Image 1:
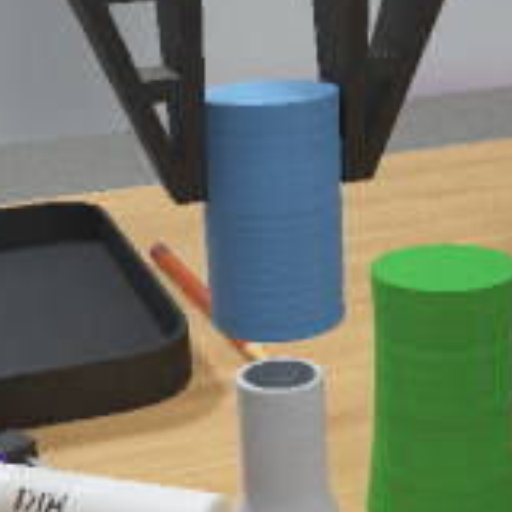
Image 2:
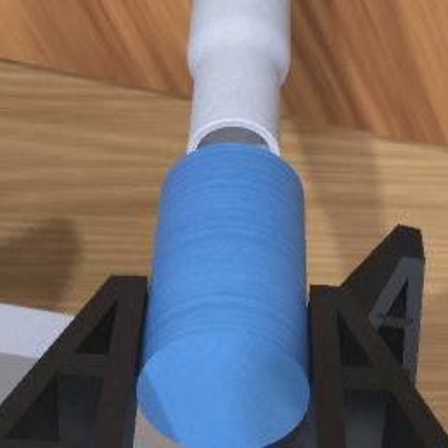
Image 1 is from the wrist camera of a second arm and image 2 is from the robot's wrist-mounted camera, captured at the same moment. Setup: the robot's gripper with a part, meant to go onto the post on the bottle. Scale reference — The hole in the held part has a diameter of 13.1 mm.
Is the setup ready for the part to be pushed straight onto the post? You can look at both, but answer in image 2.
Yes. It's lined up and straight, so slide it straight on.
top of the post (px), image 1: (279, 374)
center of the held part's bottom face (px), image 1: (277, 318)
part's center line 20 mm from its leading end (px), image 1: (270, 173)
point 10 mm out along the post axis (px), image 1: (276, 305)
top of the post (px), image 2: (233, 157)
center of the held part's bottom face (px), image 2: (232, 198)
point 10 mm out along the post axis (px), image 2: (230, 209)
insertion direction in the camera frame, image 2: [0.01, -0.50, 0.87]
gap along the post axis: 8 mm
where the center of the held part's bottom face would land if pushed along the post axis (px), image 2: (234, 156)
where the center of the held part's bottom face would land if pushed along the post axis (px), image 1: (280, 373)
